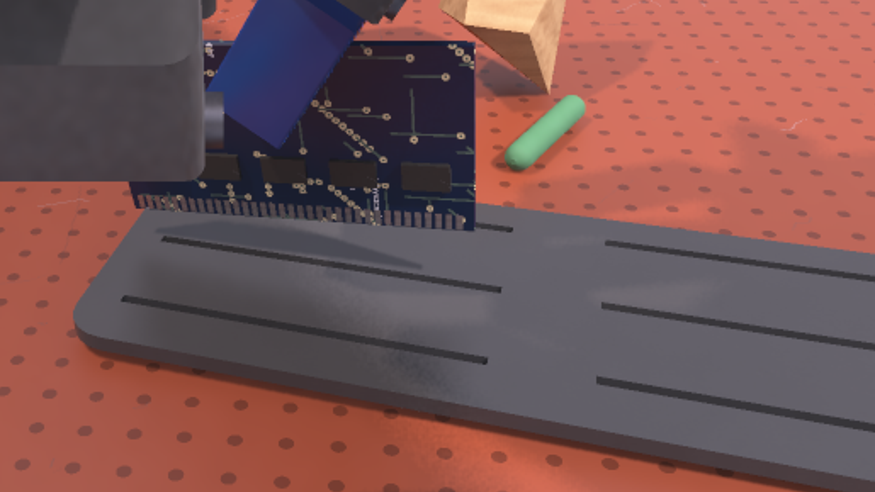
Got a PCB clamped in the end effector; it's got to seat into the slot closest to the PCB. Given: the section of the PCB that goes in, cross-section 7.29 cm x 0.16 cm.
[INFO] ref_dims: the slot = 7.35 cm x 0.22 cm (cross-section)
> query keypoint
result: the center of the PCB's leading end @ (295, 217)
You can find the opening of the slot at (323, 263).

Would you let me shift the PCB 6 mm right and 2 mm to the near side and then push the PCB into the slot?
Not yet. Swing the PCB's back end 7° right and 5° to the far side, pivoting on its bottom. Then make that move, and slide it straight in.
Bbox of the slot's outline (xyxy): [164, 236, 497, 292]
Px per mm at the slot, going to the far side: 2.7
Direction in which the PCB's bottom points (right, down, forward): [0.17, 0.74, 0.65]
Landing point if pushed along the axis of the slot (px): (295, 258)
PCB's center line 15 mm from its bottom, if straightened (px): (295, 153)
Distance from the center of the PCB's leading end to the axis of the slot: 6 mm
